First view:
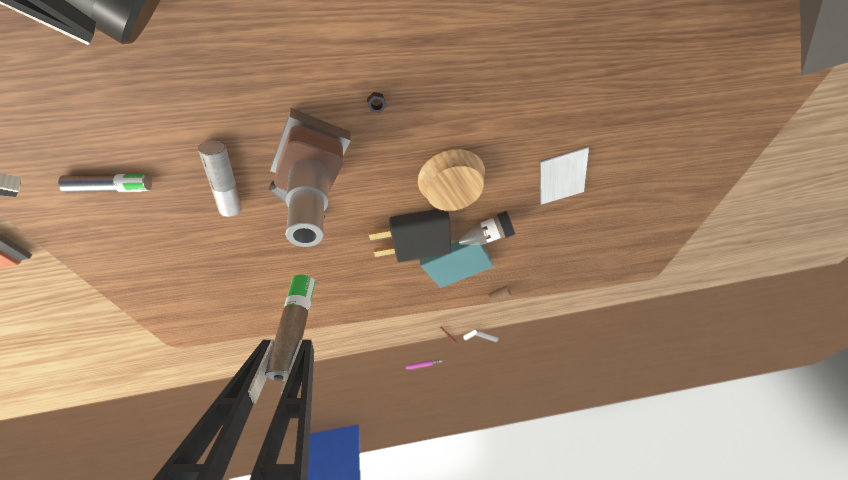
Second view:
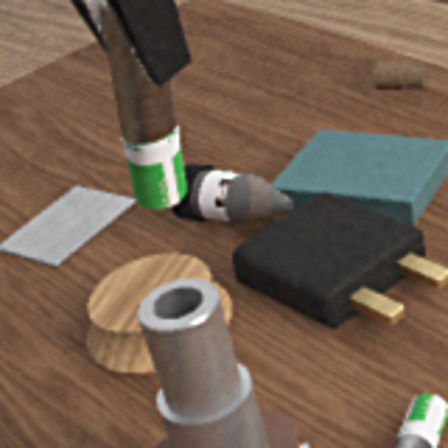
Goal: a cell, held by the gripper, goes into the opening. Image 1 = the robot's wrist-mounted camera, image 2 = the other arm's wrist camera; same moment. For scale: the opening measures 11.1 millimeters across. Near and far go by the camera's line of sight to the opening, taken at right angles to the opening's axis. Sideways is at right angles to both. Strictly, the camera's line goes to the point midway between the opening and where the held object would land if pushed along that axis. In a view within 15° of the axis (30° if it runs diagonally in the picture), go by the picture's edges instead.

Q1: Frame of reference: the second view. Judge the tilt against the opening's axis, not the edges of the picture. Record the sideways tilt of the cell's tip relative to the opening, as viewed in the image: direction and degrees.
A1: Left, 3°

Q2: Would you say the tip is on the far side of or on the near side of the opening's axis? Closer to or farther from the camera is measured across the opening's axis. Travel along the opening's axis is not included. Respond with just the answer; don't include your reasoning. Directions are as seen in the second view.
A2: Far side

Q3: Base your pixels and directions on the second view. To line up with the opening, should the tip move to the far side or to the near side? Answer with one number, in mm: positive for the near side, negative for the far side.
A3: 1.6

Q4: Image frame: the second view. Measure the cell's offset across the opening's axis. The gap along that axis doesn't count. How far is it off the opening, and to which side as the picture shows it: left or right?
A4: 2.6 mm to the right

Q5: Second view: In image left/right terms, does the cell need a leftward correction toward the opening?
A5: Yes

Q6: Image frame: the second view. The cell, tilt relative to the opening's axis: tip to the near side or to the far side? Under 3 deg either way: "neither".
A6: Far side
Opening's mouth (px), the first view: x=304, y=235
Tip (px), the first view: x=304, y=280
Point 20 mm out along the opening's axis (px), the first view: x=302, y=267
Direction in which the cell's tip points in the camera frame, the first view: [0.00, -0.75, 0.66]
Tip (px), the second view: x=160, y=193
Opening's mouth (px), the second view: x=177, y=302
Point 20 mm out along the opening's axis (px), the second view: x=155, y=223
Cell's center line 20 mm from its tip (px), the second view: x=145, y=109
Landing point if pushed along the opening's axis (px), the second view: x=188, y=295
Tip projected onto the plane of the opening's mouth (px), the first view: x=306, y=239

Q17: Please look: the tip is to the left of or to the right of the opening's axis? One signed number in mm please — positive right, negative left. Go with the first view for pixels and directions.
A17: 1.2
